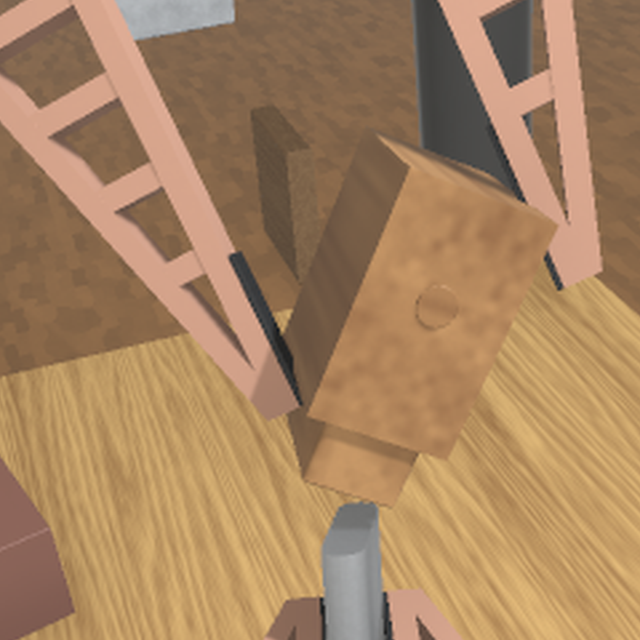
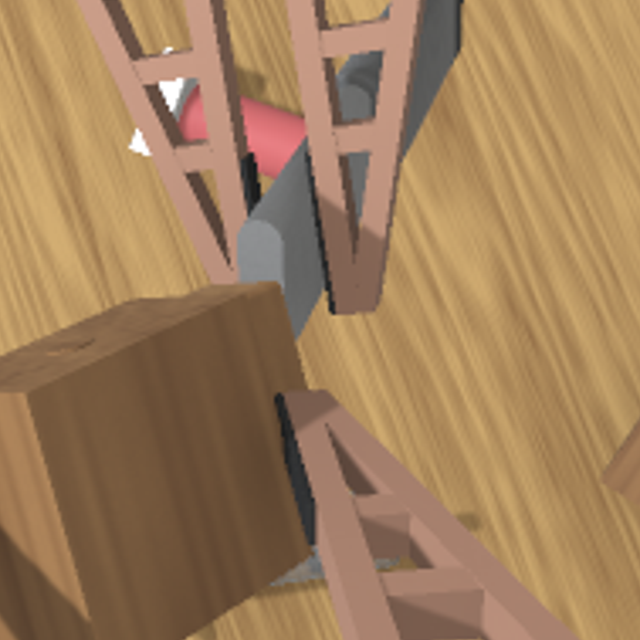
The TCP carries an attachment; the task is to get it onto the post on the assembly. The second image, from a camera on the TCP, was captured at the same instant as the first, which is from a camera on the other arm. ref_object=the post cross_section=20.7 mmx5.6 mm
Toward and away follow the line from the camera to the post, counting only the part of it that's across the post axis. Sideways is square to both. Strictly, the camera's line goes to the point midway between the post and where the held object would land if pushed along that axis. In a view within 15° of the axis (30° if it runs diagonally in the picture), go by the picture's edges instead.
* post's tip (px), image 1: (350, 527)
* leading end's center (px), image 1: (333, 450)
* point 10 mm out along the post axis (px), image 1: (346, 454)
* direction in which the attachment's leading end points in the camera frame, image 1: [-0.36, 0.86, 0.36]
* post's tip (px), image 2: (261, 299)
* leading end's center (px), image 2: (271, 395)
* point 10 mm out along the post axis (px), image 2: (239, 335)
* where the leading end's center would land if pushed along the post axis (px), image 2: (287, 363)
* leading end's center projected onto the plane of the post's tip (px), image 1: (337, 506)
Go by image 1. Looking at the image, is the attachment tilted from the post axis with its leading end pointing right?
no
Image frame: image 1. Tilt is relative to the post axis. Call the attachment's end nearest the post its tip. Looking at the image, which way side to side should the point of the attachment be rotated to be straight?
Right
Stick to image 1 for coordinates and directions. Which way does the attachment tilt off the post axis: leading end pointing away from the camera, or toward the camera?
away
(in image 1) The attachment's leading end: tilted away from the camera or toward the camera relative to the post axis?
away
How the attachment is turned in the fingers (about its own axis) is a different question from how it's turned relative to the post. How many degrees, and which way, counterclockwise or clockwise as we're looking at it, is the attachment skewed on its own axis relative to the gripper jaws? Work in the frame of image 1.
16 degrees counterclockwise
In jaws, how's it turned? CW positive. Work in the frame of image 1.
-16°
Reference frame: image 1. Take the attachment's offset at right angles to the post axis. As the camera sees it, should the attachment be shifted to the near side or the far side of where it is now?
the near side
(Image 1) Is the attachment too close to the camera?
No.
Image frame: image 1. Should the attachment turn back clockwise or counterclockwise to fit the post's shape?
clockwise
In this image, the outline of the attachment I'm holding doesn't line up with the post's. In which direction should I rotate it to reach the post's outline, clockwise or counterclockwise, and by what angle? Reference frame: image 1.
Clockwise, 18°.
